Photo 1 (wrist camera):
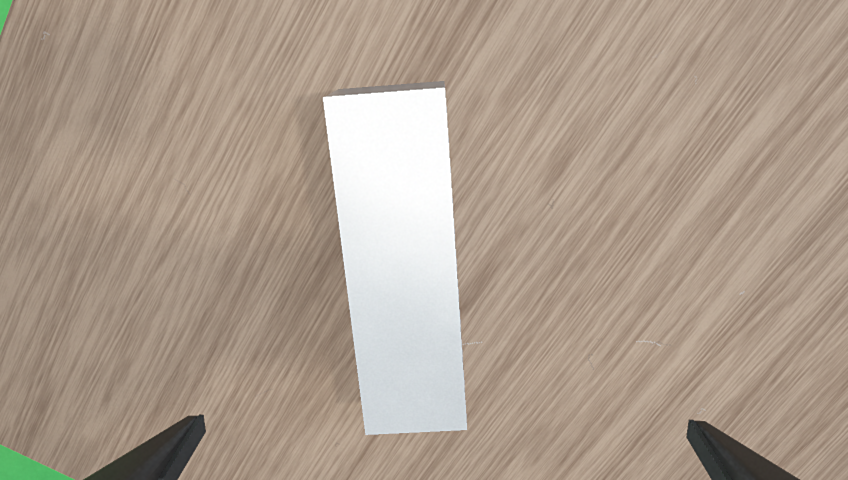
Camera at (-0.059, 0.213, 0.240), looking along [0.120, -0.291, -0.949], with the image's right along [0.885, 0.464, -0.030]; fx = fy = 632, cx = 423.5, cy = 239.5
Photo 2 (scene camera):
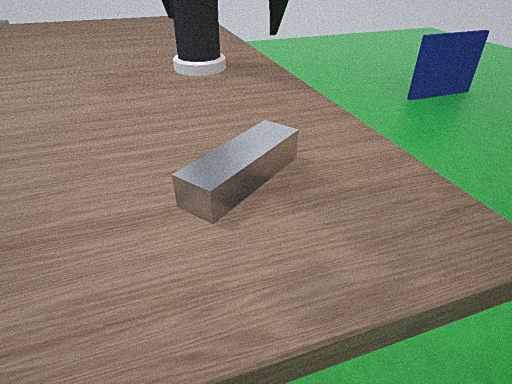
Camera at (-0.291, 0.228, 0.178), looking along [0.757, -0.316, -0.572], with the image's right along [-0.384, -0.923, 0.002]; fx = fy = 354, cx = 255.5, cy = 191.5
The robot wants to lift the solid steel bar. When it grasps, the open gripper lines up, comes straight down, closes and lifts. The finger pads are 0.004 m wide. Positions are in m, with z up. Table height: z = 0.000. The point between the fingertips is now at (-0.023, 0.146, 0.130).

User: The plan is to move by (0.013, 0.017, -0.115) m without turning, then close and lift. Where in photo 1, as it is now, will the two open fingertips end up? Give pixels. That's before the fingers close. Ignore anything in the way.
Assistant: (363, 221) and (628, 221)

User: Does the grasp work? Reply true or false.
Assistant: false

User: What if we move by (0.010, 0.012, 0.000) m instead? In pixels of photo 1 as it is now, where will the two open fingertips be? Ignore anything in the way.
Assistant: (272, 399) and (764, 404)

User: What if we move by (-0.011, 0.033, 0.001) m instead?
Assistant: (213, 269) and (746, 270)

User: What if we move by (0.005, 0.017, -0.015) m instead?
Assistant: (277, 333) and (724, 336)

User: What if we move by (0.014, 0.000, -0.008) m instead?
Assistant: (278, 429) and (729, 434)
